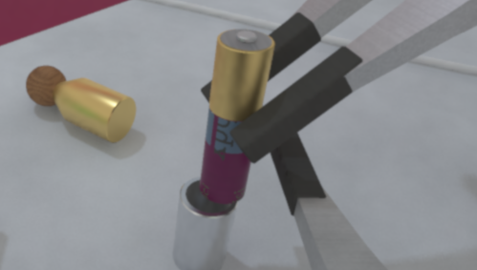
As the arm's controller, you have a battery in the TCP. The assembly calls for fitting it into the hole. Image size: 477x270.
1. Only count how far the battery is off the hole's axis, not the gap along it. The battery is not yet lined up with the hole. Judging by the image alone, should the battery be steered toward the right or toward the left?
Toward the left
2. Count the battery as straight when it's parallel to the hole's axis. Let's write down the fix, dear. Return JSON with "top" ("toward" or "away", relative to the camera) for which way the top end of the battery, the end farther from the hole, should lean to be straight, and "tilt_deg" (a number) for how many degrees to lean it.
{"top": "toward", "tilt_deg": 3}
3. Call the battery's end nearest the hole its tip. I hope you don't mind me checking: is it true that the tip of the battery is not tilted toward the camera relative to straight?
No
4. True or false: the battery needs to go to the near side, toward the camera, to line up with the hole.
True
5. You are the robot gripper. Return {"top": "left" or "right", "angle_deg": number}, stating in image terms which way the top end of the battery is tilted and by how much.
{"top": "left", "angle_deg": 2}
